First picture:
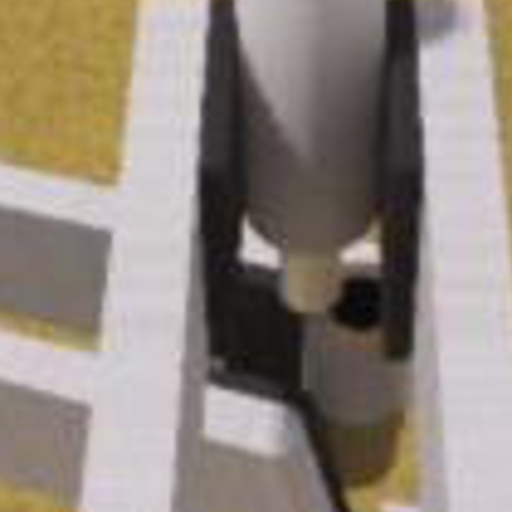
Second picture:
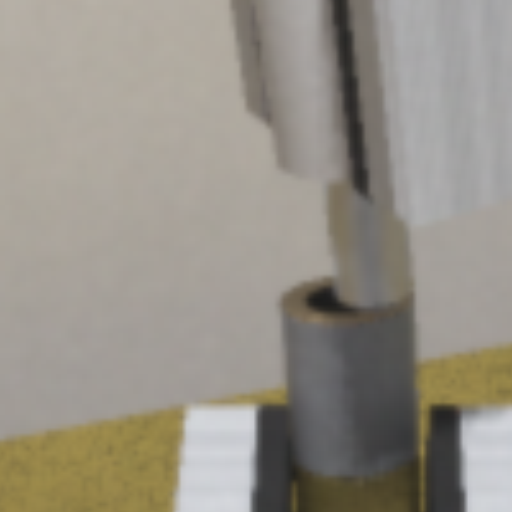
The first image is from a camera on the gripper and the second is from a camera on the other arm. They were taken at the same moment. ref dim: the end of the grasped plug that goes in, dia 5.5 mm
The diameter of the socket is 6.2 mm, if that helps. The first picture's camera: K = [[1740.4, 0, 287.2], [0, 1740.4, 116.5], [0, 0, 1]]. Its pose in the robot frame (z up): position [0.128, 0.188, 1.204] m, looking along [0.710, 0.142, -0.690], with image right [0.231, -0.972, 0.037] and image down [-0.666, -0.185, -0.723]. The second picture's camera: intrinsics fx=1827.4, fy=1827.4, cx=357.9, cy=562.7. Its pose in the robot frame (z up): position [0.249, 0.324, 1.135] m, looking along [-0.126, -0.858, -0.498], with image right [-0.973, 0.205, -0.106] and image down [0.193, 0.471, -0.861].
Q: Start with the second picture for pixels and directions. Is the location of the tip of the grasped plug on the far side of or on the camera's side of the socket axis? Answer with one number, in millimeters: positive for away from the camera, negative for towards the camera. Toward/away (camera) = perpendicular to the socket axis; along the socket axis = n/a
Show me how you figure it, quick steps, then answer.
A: The second picture: leading end at [376, 300], socket at [347, 299]
The first picture: leading end at [310, 295], socket at [361, 303]
Let g be the gap along the axis, d the offset away from the second picture's camera, and s the offset to the right in the second picture
s ≈ 2.1 mm
In the second picture it looks -0.2 mm out along the axis: 0.93 g + 0.36 d = -0.2
In the first picture it looks -4.5 mm across the axis (right is positive): 0.95 d - 0.32 s = -4.5
Solving: g = 1.3 mm, d = -4.0 mm
Answer: -4.0
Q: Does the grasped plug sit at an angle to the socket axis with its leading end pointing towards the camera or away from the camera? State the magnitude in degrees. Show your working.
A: If it were straight, the grasped plug would be seen about 69° from end-on
It's seen about 65° from end-on
Its rear end leans 69 - 65 = 4° towards the camera, so its leading end points away from the camera
Answer: away, 4 degrees
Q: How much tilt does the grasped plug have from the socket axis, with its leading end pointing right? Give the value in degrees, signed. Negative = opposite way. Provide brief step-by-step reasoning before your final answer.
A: Leading end at [376, 300]
10 mm back along its center line: [361, 164]
If it were straight, that would be at [369, 161]
The difference has a component of 8.5 px left
At about 14.8 px/mm, that's 8.5 / 14.8 = 0.6 mm
Its rear end leans asin(0.6 / 10) = 3° that way, so its leading end points right
Answer: 3
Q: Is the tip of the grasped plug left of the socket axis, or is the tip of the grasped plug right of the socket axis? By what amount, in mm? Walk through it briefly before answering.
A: Leading end at [376, 300], socket at [347, 299]
Gap along the axis ≈ 1.4 mm
Pushed straight in, it lands at [377, 318]
Its miss has a component of 29.1 px right
Scale that way ≈ 13.94 px/mm
Offset = 29.1 / 13.94 = 2.1 mm
Answer: right, 2.1 mm
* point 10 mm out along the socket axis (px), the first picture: [367, 232]
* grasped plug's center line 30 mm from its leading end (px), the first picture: [311, 34]
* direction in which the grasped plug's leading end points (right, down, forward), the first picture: [0.01, 0.74, 0.67]
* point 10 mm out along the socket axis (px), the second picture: [339, 164]
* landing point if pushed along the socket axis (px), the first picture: [309, 304]
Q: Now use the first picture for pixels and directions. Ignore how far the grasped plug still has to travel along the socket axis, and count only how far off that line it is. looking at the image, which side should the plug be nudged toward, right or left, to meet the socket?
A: right
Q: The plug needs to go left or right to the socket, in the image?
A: Right
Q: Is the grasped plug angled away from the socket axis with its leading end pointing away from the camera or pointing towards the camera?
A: towards
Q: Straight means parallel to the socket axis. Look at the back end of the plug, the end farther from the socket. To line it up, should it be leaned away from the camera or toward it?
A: Toward it
